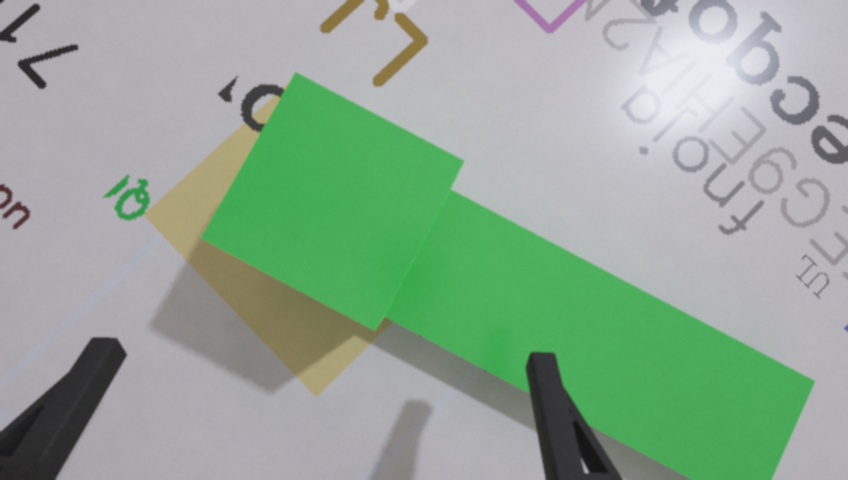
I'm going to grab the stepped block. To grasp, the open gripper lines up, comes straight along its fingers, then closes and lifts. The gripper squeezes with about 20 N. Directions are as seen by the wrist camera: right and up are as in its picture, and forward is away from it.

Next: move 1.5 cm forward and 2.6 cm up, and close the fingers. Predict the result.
It's held firmly, and lifts cleanly.
